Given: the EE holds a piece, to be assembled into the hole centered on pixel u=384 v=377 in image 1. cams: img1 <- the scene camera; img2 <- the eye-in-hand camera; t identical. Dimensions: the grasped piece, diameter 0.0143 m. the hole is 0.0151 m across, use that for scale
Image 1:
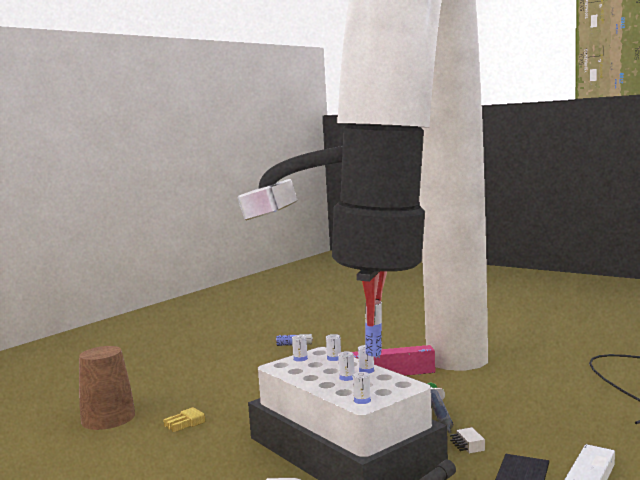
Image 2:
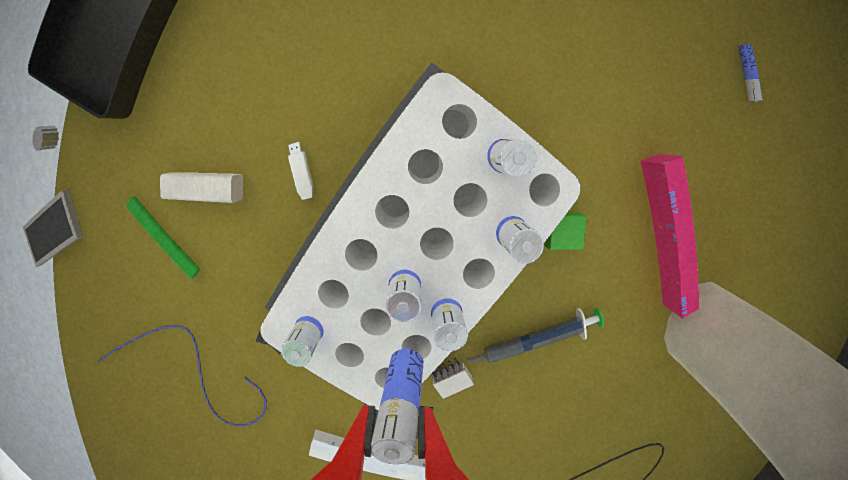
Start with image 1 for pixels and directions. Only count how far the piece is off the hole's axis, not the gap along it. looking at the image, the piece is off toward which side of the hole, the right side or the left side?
the left side

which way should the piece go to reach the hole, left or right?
right

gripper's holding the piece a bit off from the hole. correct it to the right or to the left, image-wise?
to the right

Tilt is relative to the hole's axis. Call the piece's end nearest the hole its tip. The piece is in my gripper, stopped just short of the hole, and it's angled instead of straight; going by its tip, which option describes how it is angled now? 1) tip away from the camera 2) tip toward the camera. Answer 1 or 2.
1

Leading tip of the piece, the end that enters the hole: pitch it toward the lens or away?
Toward the lens

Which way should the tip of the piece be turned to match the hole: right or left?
Right

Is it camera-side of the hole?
Yes.

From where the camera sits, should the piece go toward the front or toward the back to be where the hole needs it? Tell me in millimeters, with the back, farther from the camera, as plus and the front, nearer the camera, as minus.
+2.2 mm

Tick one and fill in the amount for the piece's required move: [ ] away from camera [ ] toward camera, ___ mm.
Away from camera, 2.2 mm
